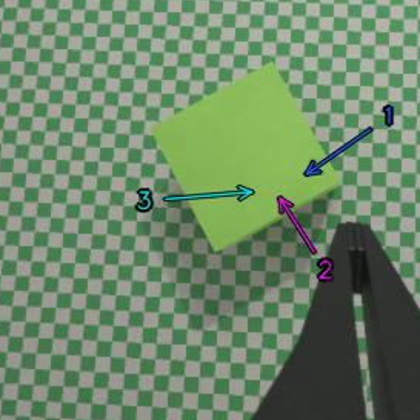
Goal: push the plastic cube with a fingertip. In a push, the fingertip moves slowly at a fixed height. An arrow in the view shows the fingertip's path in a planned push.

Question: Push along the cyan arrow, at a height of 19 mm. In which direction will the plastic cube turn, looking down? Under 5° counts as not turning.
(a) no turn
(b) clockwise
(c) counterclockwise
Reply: c
